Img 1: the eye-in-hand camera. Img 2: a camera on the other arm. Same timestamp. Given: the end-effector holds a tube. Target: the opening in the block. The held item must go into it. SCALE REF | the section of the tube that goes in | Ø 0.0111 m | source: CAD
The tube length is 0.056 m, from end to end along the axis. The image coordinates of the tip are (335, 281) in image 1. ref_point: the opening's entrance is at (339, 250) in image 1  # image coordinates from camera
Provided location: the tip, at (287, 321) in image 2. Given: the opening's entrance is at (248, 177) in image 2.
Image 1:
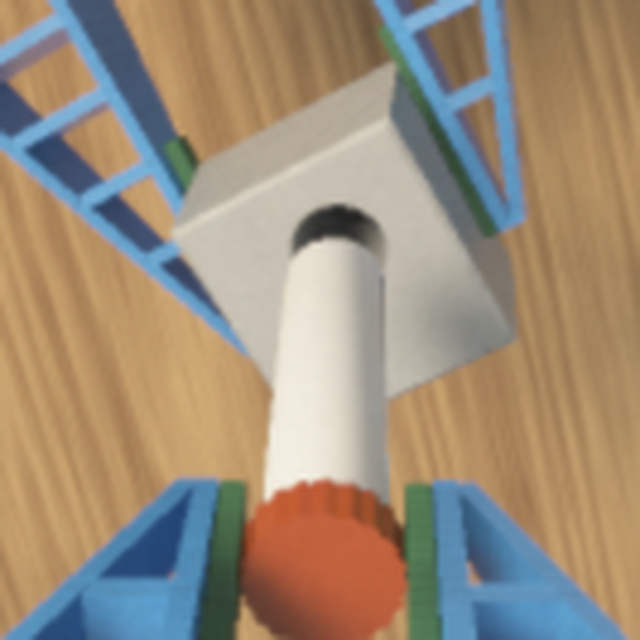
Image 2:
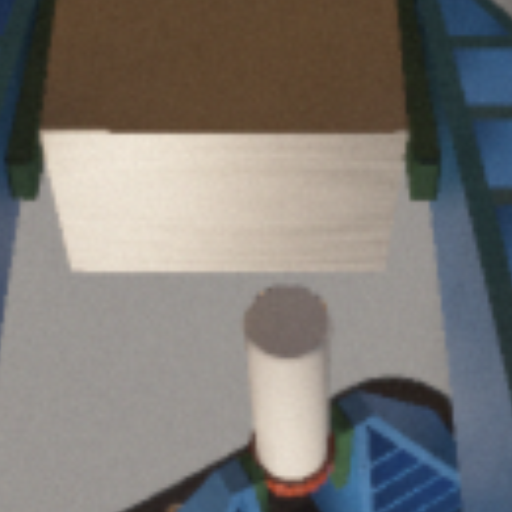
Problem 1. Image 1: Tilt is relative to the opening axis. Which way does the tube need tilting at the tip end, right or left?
Right

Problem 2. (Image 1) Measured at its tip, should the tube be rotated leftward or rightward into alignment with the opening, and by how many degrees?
Rightward, 4°

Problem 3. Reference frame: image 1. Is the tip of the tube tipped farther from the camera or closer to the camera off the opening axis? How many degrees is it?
1 deg closer

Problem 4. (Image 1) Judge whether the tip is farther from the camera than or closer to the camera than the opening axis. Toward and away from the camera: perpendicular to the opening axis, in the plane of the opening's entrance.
Closer

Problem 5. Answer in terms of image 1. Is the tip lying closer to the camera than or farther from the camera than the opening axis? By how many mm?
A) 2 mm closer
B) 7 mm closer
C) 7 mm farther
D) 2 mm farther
B

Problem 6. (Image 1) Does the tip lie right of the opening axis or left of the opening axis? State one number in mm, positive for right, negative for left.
0

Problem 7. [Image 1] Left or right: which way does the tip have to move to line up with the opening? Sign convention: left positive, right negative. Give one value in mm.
0

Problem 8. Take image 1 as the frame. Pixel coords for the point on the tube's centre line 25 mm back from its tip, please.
(330, 393)

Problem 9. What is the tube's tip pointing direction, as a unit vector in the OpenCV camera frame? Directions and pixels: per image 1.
[-0.01, -0.53, 0.85]

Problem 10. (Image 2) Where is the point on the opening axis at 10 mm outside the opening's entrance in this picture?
(248, 224)

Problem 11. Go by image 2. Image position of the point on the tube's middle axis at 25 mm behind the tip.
(289, 390)

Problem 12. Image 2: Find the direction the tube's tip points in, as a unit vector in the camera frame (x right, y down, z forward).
[-0.04, -0.66, -0.75]

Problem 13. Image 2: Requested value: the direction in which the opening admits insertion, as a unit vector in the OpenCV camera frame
[0.00, -0.70, -0.72]

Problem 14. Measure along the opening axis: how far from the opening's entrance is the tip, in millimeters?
25 mm

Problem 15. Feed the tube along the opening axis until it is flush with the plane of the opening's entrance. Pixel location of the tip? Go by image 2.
(292, 218)

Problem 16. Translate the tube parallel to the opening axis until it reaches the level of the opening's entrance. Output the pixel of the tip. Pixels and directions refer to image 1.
(350, 199)

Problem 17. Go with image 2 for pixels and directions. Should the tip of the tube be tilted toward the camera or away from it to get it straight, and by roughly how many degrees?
Away from the camera, 3°

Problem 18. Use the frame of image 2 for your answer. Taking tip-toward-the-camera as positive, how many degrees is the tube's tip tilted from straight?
3 degrees
